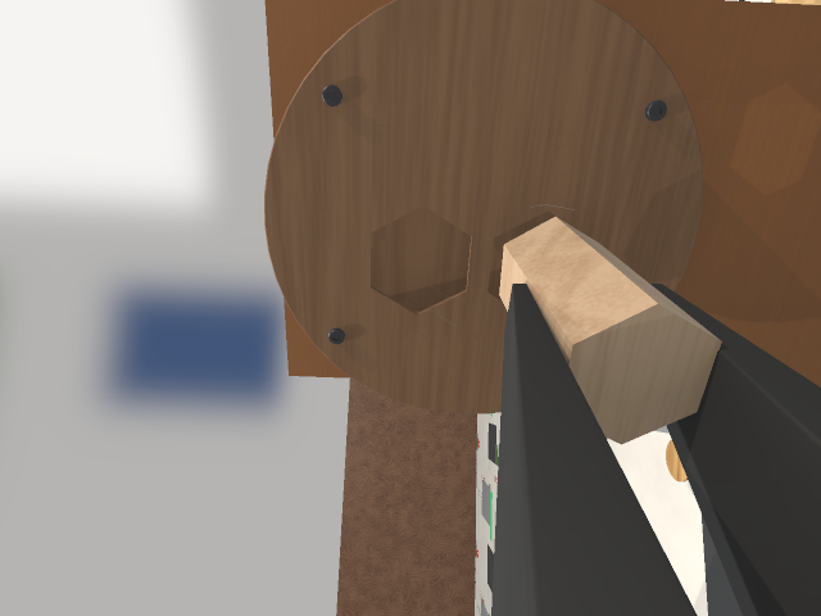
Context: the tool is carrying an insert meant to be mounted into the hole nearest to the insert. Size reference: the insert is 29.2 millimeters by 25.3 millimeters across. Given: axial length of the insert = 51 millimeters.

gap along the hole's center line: 6.9 mm
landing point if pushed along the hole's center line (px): (541, 262)
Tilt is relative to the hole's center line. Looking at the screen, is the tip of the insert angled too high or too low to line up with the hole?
Too high
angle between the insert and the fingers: 12°
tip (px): (548, 269)
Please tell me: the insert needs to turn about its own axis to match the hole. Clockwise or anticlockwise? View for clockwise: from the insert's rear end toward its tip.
clockwise
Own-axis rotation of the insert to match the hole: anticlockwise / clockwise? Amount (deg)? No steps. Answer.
clockwise, 2°
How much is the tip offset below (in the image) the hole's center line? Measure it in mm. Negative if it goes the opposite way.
-1.7
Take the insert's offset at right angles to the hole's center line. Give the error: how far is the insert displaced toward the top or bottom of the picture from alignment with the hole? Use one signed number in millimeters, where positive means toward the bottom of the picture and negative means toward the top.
-1.7 mm
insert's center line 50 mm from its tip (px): (635, 376)
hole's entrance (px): (539, 267)
